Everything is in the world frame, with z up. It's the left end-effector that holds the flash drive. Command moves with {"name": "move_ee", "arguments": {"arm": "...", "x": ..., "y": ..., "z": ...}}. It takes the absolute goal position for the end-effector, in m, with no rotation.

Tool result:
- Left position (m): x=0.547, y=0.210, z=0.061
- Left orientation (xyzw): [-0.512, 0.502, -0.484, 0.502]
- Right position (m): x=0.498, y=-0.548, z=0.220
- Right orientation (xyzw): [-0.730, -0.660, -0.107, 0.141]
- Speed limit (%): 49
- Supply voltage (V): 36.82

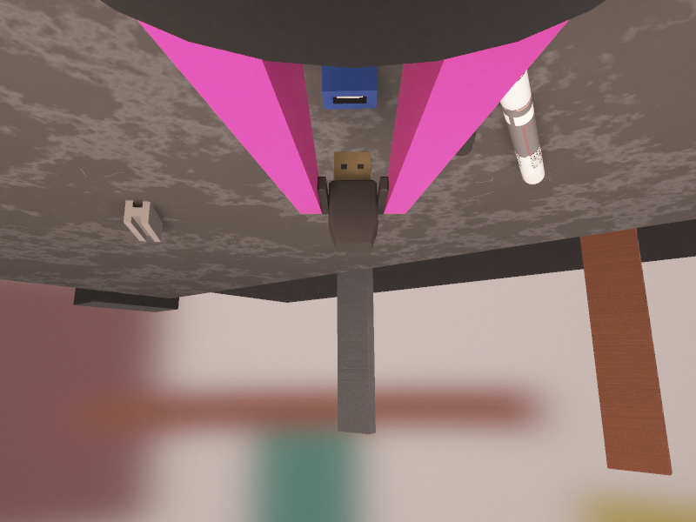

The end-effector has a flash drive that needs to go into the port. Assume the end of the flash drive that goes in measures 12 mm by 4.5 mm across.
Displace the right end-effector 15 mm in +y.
{"name": "move_ee", "arguments": {"arm": "right", "x": 0.498, "y": -0.533, "z": 0.220}}
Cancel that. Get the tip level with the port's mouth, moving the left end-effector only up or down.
{"name": "move_ee", "arguments": {"arm": "left", "x": 0.547, "y": 0.210, "z": 0.034}}
